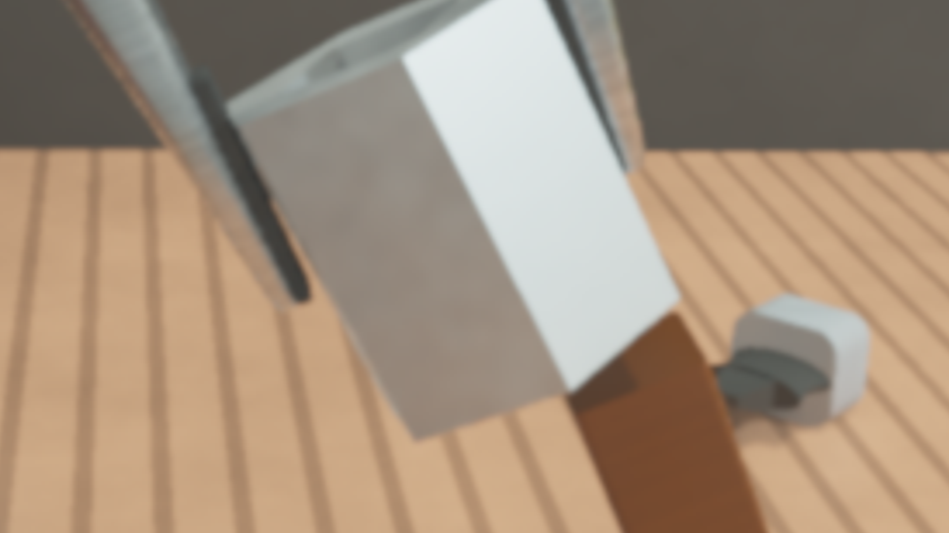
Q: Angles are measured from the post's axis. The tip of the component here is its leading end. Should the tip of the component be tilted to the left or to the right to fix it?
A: The tip should be tilted to the left.

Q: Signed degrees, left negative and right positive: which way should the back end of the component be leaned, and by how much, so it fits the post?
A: +4°

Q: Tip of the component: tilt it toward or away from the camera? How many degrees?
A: Away, 6°

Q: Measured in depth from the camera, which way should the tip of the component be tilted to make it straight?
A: Away from the camera

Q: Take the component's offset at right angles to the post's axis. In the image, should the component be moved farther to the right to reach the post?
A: Yes

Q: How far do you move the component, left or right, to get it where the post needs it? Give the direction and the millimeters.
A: 8 mm right
